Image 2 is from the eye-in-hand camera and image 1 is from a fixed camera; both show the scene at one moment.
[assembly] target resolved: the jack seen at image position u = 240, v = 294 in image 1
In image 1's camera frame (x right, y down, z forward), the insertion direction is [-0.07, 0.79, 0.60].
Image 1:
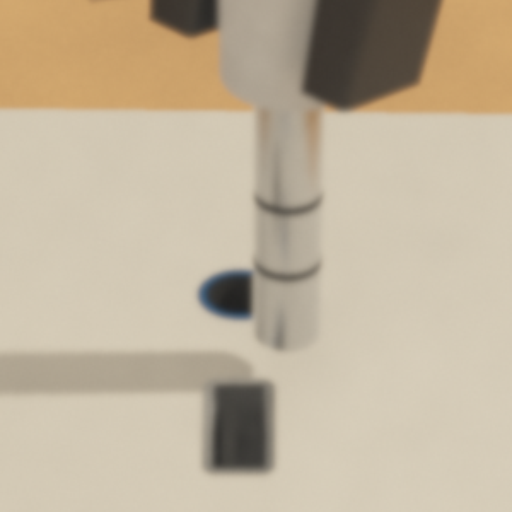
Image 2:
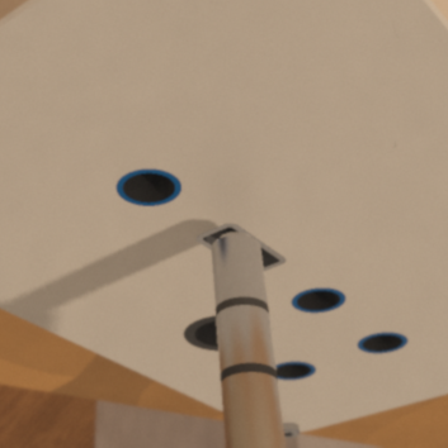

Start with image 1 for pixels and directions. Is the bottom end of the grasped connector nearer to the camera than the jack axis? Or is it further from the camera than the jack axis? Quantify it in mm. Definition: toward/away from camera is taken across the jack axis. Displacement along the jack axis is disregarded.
12 mm nearer
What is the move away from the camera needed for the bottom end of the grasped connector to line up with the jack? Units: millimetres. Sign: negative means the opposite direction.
12
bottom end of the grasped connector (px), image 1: [286, 338]
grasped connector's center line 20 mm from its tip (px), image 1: [288, 164]
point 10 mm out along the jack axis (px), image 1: [240, 211]
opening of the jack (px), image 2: [148, 187]
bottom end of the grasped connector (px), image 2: [235, 240]
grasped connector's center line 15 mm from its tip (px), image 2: [246, 360]
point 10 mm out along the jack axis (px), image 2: [149, 260]
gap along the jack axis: 4 mm
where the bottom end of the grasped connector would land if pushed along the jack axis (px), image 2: [232, 214]
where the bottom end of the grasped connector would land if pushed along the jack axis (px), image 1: [286, 370]
